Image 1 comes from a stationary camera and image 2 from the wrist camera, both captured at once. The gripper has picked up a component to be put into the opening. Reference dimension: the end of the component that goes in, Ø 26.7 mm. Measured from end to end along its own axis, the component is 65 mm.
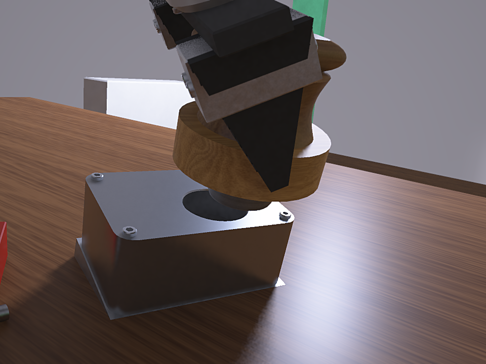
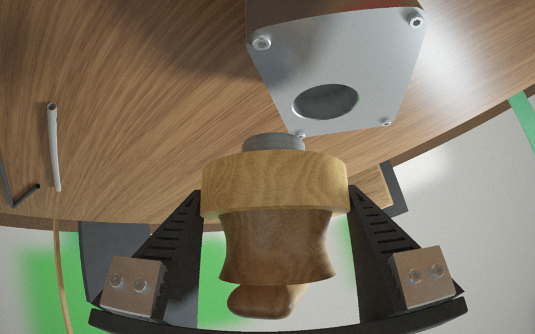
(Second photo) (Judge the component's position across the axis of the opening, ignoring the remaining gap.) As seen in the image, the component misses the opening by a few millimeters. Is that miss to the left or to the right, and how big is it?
To the left, 25.4 mm

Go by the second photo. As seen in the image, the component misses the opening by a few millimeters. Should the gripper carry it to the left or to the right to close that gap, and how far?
To the right, 25.4 mm

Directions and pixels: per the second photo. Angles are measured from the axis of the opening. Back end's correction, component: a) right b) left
a

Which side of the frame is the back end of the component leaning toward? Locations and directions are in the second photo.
Left
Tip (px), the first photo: (239, 194)
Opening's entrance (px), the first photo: (215, 204)
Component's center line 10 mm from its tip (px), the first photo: (244, 172)
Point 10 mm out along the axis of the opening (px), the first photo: (218, 184)
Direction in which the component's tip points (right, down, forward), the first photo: [-0.20, 0.88, 0.42]
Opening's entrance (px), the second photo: (325, 104)
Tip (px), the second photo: (273, 144)
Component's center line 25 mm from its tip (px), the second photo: (275, 203)
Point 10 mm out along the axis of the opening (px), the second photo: (329, 123)
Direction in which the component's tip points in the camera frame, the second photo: [-0.03, -0.95, 0.32]
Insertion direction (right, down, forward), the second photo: [-0.06, -0.95, 0.32]
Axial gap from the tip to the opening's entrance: 0.0180 m
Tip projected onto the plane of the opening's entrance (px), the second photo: (270, 108)
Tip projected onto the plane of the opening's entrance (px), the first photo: (231, 233)
